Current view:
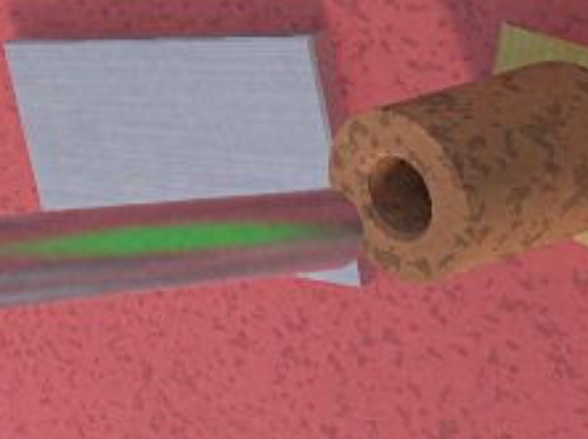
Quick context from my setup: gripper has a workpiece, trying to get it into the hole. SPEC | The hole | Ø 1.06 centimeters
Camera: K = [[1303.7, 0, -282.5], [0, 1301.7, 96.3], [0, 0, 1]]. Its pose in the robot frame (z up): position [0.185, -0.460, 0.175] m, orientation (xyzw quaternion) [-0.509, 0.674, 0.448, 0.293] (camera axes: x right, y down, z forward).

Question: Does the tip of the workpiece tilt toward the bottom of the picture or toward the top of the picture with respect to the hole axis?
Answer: down
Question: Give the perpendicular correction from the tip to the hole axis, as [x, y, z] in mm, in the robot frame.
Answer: [0.2, 4.4, -0.9]
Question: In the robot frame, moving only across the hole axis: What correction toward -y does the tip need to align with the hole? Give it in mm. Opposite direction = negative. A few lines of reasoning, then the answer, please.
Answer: Move toward the bottom of the picture ≈ -1.4 mm, along [-0.96, -0.25, 0.14]
Move further from the camera ≈ 4.2 mm, along [-0.27, 0.95, -0.16]
y: -1.4 × -0.25 + 4.2 × 0.95 = 4.3 mm
Answer: -4.3
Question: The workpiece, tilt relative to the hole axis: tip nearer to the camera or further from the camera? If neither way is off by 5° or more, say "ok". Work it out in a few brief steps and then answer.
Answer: If it were straight, the workpiece would be seen about 53° from end-on
It's seen about 40° from end-on
Its rear end leans 53 - 40 = 13° nearer to the camera, so its tip points further from the camera
Answer: further
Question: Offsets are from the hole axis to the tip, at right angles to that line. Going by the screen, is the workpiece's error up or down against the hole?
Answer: The error is down on the screen.
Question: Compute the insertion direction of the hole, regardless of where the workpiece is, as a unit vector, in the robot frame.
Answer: [-0.09, -0.19, -0.98]
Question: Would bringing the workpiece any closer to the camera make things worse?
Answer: Yes
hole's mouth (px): (394, 196)
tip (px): (328, 228)
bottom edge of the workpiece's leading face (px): (340, 268)
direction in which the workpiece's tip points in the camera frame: [0.90, -0.03, 0.43]
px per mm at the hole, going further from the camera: 5.4
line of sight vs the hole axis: 50°
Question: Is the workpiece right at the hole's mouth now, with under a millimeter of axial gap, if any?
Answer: no
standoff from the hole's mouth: 14.4 mm
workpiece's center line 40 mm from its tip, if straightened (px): (46, 315)
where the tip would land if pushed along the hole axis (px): (421, 200)
